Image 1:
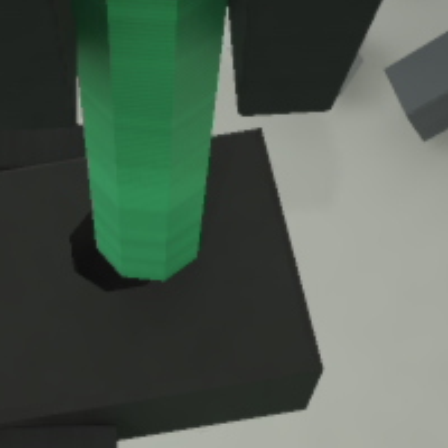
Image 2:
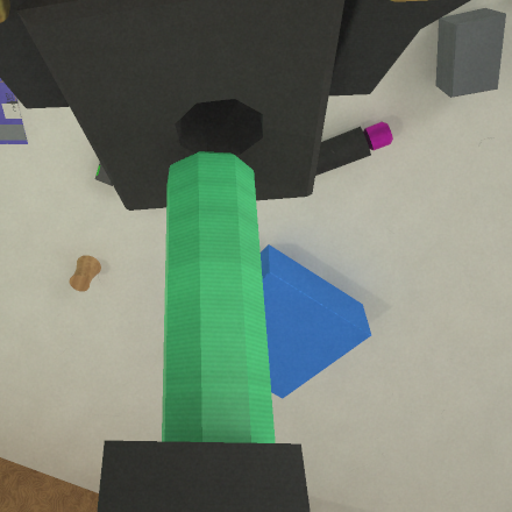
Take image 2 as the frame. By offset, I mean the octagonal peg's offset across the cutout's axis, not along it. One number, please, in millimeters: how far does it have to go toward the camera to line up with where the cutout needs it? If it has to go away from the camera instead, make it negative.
+4.5 mm

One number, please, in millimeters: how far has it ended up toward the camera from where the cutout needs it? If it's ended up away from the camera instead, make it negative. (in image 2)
-4.5 mm

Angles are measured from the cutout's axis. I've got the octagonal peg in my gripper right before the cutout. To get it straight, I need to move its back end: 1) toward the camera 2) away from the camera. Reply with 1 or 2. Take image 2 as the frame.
1

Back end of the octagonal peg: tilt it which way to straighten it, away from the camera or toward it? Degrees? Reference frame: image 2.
Toward the camera, 2°

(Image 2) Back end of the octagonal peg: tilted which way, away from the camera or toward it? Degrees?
Away from the camera, 2°

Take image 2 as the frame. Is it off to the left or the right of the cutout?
left
